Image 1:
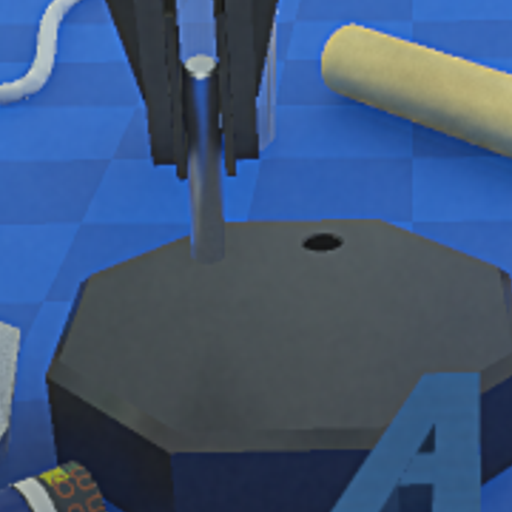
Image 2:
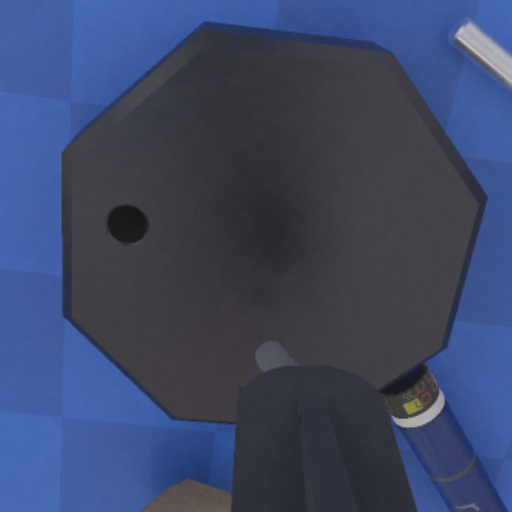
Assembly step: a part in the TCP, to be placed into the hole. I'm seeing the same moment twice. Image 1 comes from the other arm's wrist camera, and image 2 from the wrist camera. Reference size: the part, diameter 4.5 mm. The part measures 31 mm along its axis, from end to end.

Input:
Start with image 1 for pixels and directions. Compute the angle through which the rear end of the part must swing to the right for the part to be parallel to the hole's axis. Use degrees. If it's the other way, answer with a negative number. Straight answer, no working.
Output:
-2.2
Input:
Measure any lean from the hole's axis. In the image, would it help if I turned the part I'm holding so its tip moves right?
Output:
Yes
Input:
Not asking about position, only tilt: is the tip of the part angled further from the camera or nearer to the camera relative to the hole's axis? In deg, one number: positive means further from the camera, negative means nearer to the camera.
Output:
15.5
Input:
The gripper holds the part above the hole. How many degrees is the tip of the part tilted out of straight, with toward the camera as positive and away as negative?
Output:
-15.5°
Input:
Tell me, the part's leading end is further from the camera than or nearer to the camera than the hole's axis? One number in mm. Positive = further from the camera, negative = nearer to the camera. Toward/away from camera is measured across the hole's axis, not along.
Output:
-21
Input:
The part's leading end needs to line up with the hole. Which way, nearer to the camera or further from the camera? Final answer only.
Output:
further
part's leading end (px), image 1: (208, 255)
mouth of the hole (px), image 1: (322, 241)
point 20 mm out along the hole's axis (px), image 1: (317, 118)
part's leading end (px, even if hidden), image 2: (268, 353)
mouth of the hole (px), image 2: (127, 225)
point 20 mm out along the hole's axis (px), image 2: (107, 280)
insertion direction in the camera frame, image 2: [-0.04, -0.45, 0.89]
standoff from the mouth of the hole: 9 mm
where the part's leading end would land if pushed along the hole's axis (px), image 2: (265, 325)
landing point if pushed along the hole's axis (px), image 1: (213, 314)
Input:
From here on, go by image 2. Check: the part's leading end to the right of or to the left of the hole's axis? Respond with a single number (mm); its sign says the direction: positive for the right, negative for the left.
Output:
22
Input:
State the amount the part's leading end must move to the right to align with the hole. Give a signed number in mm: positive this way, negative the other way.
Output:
-22
